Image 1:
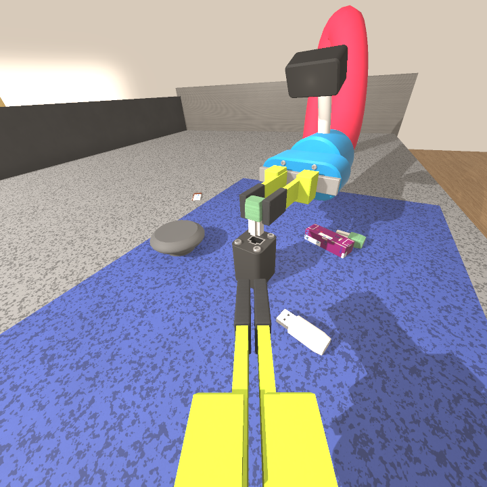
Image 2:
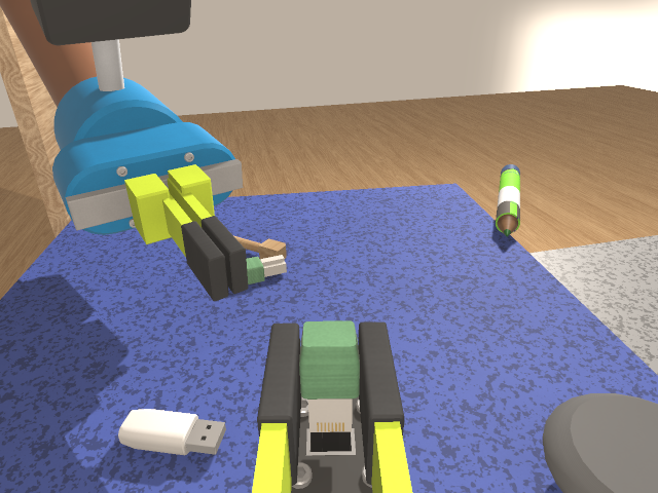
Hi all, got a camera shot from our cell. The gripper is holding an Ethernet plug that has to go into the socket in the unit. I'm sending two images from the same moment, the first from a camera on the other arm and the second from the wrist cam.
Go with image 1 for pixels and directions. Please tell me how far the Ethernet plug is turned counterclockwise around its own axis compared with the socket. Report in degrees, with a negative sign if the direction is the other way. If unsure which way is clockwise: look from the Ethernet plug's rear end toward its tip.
0.0
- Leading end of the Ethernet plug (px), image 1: (256, 232)
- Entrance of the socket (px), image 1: (256, 239)
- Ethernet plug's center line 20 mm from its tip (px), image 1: (255, 212)
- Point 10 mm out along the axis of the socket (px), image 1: (256, 230)
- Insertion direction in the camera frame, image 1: [0.04, 0.81, 0.58]
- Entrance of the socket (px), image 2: (330, 441)
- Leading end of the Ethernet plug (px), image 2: (330, 423)
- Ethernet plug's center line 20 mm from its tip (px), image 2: (329, 369)
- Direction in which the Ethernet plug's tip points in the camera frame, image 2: [0.02, 0.88, 0.47]
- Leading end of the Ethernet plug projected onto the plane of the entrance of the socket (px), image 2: (330, 441)
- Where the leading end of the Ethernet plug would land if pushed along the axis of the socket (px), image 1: (256, 239)
